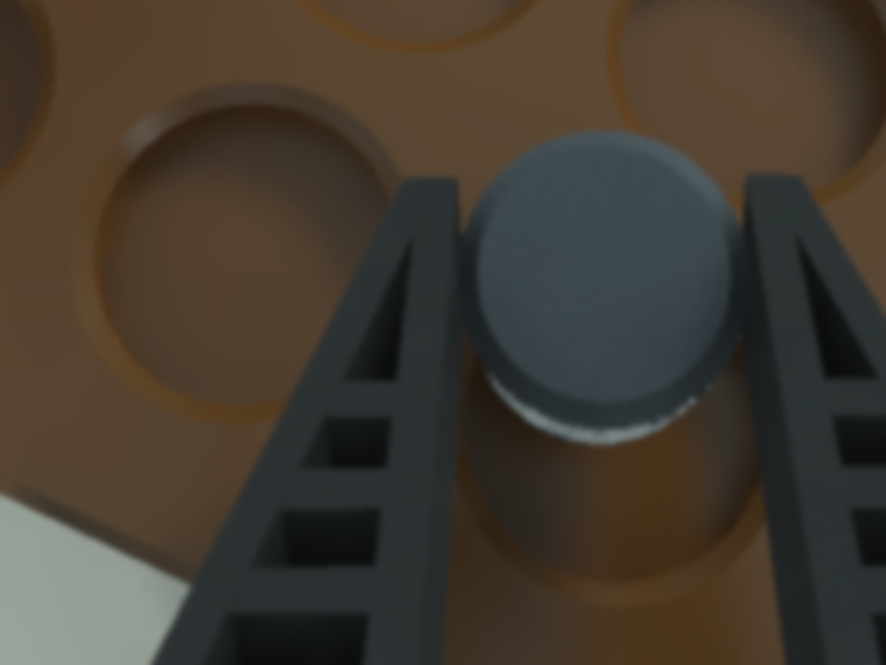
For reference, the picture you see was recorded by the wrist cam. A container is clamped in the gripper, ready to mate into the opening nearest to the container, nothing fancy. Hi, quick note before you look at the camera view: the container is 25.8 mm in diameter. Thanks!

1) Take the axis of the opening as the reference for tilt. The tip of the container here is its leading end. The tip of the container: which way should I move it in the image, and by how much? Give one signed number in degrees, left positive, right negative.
6°
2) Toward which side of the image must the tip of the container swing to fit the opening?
Left
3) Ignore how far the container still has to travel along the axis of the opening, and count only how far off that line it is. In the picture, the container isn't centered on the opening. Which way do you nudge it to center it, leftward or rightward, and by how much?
Rightward, 2.5 mm
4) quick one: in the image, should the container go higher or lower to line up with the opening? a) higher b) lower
b
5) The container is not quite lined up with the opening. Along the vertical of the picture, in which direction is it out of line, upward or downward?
Upward
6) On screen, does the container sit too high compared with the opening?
Yes
